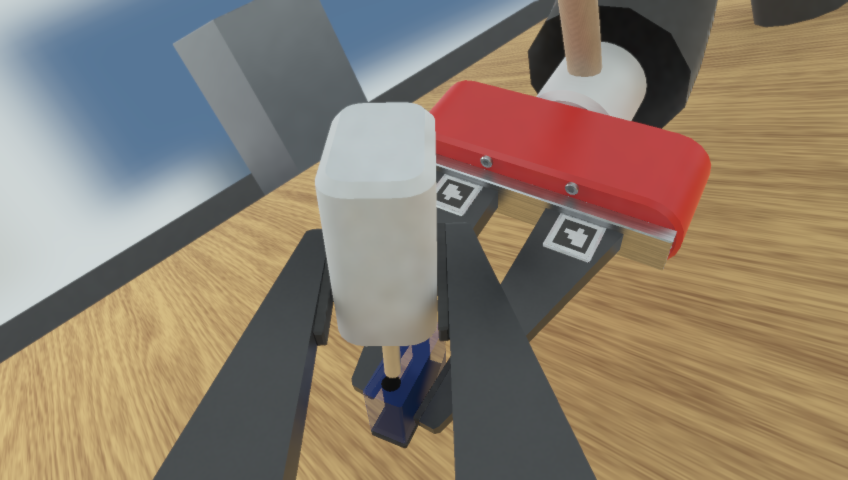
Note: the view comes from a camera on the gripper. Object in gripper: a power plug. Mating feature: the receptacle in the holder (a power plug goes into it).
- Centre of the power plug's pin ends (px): (394, 344)
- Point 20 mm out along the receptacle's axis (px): (400, 312)
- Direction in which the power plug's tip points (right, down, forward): [0.02, 0.79, 0.61]
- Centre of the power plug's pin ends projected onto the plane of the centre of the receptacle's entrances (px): (398, 371)
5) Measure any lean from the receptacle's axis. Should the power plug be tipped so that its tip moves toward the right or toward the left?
Its tip should move toward the right.
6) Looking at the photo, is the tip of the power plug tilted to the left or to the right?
To the left.
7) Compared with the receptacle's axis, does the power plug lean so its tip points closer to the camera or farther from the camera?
Closer
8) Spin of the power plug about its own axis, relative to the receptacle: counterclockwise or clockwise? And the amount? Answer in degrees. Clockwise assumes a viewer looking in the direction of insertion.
Counterclockwise, 25°
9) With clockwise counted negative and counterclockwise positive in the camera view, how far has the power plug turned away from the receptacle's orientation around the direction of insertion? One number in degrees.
+25°
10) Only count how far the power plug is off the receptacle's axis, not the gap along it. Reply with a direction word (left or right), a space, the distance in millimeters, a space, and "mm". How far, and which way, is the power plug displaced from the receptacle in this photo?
left 2.6 mm
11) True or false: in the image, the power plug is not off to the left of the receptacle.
False
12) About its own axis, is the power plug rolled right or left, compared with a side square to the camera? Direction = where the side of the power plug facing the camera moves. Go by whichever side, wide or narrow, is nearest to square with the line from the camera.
Left
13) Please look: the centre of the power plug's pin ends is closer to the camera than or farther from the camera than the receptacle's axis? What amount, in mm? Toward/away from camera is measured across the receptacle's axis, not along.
Closer, 4.5 mm
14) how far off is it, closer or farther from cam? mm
closer, 4.5 mm
